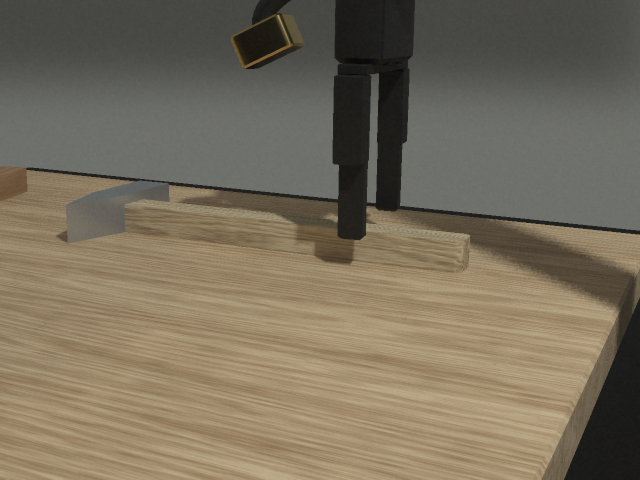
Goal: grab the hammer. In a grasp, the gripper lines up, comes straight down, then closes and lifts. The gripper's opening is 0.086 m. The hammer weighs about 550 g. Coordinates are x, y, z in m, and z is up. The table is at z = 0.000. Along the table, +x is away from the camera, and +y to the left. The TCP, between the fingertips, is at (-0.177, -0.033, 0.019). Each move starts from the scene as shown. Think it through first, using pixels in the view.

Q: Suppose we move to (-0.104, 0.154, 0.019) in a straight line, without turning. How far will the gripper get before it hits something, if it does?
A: Path of the gripper's tip: (371, 223) to (118, 198)
Height above the table: 0.019 m to 0.019 m
After 0.183 m, a finger hits the hammer at (98, 199).
Answer: About 0.183 m

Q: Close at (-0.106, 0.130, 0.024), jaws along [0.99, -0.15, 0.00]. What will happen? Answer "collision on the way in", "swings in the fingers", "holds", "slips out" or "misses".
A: Open fingertips: (130, 204) and (168, 184)
Their height above the table: 0.024 m
Way in: clear.
The fingers overlap it by 0.004 m from their tips.
They meet a corner or a slope.
That's too steep for friction to hold.
Answer: slips out

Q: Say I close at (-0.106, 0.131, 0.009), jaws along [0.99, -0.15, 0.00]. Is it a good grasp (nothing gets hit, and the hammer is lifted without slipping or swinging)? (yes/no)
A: Open fingertips: (129, 224) and (167, 201)
Their height above the table: 0.009 m
Way in: clear.
The fingers overlap it by 0.018 m from their tips.
Width at the pads: 0.064 m
Once gripped, the pads press on it about 15° from head-on.
Weight: about 550 g
Center of mass: (143, 211), 0.017 m horizontally from the middle of where it's gripped
The pads can hold that.
Answer: yes
